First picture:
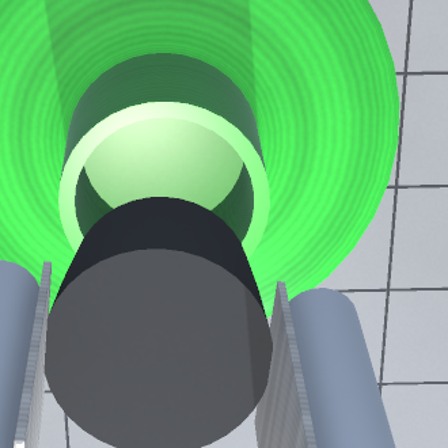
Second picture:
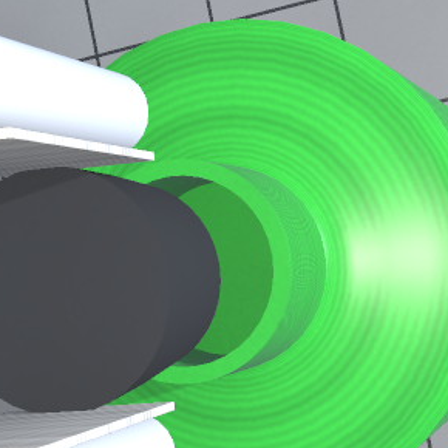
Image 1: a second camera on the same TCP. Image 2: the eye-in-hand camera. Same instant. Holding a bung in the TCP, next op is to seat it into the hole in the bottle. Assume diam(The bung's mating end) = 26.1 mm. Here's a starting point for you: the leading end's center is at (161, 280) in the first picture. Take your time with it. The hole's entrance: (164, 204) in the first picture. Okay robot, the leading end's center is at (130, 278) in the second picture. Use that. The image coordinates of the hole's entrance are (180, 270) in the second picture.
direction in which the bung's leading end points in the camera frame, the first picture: [0.01, -0.48, 0.88]
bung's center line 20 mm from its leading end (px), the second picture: (61, 289)
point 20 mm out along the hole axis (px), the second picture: (132, 274)
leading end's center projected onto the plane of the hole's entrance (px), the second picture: (188, 274)
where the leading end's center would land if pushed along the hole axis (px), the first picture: (160, 209)
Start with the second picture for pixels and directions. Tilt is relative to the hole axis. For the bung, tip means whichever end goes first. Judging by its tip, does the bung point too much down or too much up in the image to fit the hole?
up
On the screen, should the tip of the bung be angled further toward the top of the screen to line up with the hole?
No
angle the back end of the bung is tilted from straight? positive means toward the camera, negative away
-3°
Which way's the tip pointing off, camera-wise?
Toward the camera.
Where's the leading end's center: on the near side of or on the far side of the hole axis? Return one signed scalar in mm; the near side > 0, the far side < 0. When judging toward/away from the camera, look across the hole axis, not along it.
1.0
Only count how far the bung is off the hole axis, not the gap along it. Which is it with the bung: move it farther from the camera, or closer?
Move it farther from the camera, 1.0 mm.
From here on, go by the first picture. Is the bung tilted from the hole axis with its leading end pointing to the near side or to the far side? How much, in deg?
far side, 3°
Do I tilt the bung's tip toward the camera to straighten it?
Yes.
